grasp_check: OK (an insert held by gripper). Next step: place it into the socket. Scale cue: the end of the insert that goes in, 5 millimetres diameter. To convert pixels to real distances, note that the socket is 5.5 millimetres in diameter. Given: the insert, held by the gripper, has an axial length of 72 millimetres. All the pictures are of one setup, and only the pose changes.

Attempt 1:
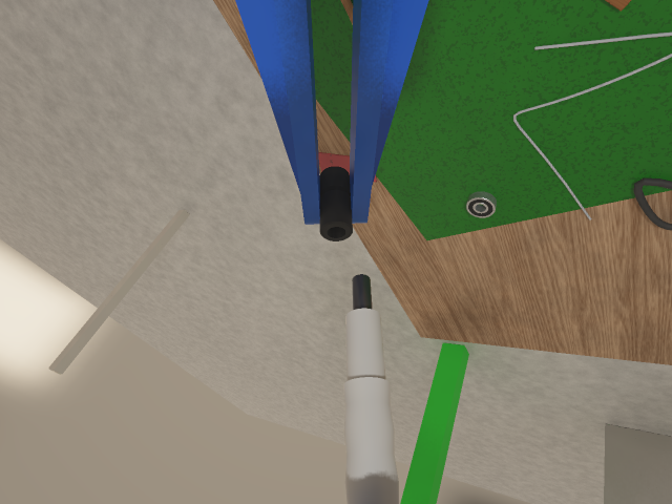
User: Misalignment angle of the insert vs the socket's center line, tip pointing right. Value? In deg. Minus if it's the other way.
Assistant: 1
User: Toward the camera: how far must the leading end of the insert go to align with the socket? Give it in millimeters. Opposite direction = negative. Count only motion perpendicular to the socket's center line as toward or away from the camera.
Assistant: 0.3
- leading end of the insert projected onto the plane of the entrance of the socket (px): (357, 232)

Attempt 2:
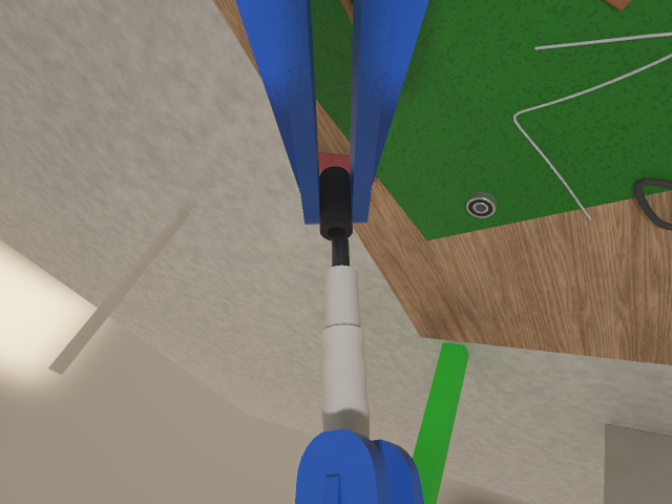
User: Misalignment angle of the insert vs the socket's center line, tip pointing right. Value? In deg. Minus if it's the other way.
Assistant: 0
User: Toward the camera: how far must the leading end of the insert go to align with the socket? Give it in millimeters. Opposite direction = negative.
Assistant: 0.5
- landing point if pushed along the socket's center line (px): (339, 233)

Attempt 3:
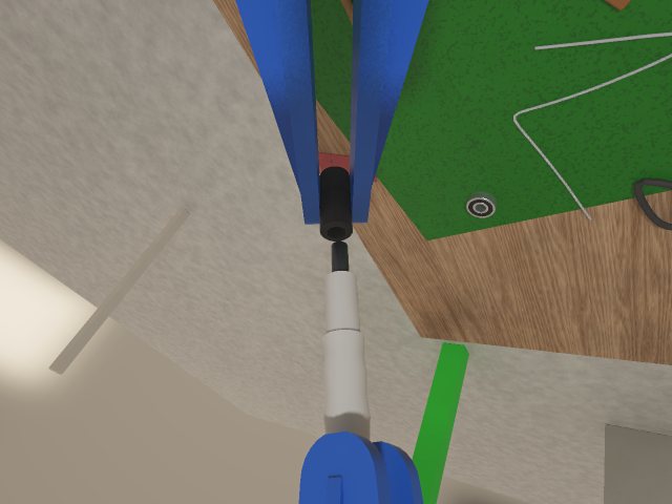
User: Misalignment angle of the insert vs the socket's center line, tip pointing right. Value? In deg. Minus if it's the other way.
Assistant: 0
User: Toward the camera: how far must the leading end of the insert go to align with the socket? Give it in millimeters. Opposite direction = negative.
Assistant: 3.4
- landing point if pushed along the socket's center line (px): (339, 239)

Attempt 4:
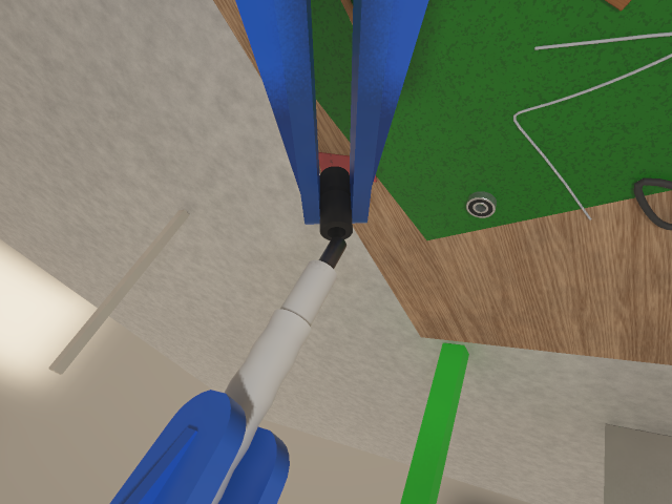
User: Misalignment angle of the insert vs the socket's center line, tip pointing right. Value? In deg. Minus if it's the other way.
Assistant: 26
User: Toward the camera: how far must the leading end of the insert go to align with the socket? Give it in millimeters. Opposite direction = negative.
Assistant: 1.0
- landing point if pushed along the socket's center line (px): (338, 234)

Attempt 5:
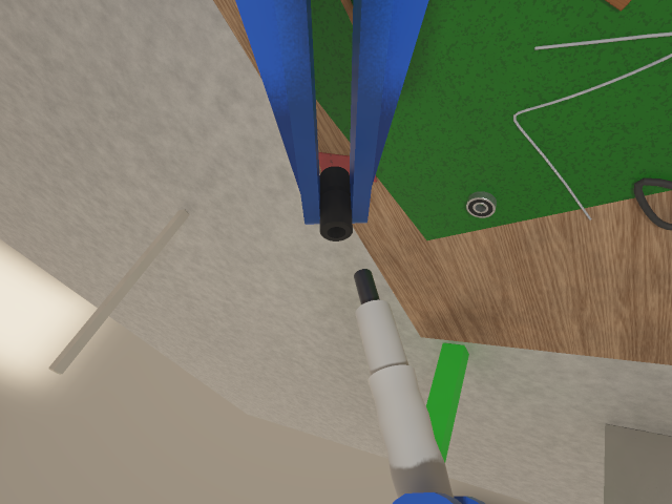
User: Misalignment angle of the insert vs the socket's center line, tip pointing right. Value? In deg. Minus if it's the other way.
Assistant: -9
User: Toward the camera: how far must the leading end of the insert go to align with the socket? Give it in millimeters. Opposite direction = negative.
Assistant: -1.3
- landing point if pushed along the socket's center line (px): (359, 228)
